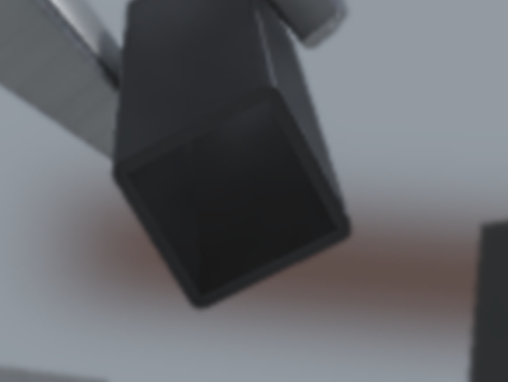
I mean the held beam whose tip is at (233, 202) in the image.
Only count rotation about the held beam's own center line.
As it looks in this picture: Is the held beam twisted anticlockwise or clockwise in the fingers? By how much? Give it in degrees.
11° clockwise
